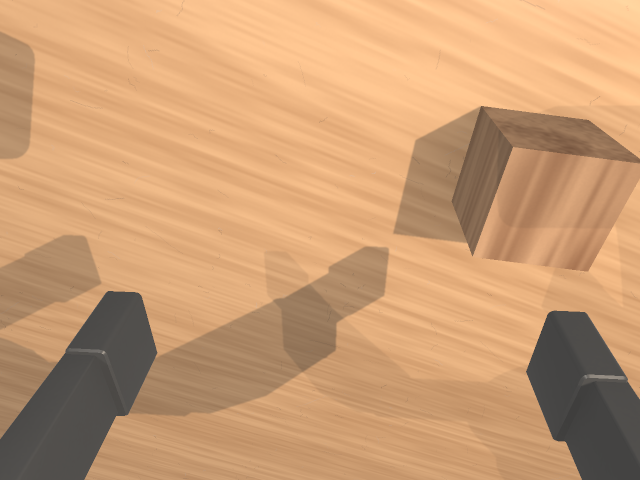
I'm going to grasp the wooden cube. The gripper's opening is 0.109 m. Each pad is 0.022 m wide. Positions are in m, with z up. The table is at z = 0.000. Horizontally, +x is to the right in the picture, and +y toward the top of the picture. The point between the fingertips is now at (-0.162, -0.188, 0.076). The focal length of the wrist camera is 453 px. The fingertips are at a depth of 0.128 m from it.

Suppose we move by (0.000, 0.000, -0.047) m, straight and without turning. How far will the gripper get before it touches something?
About 0.038 m
